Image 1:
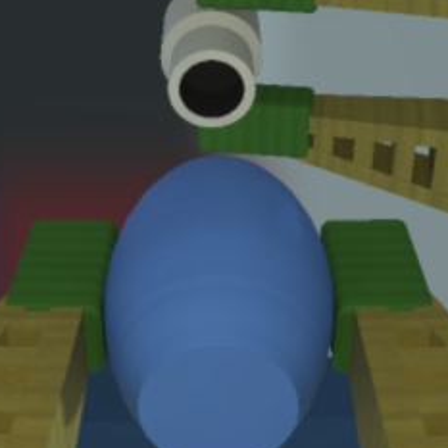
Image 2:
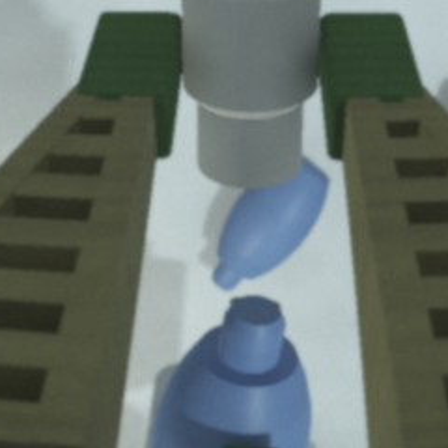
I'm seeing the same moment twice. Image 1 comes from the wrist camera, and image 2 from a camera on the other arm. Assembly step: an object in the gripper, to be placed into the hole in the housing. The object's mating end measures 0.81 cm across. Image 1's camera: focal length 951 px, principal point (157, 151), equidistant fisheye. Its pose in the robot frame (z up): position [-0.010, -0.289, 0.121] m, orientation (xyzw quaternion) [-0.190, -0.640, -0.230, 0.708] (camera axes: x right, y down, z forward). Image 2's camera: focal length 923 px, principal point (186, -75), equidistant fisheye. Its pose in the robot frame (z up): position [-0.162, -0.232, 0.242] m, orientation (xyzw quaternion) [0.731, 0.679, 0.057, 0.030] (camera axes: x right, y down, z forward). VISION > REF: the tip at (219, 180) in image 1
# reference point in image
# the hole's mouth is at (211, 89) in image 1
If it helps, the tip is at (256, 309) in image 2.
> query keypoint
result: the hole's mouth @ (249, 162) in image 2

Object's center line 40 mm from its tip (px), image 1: (218, 389)
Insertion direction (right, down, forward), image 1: [0.05, -0.52, 0.85]
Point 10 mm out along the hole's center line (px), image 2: (248, 233)
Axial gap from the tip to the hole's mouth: 21.1 mm
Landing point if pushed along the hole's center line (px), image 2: (260, 166)
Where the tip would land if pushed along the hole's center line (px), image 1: (218, 97)

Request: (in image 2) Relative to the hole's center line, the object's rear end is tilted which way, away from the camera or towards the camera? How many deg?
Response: 0°

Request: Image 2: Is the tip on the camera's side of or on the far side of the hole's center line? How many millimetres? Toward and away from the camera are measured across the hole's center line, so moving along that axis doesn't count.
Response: Camera's side, 0.9 mm

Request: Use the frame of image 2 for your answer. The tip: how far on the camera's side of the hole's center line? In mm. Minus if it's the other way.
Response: +0.9

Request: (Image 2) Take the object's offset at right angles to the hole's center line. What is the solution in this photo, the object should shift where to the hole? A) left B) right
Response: A

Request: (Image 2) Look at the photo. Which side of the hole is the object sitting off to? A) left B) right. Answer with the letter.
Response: B

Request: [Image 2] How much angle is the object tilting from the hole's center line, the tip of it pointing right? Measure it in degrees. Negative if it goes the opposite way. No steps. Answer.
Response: +7
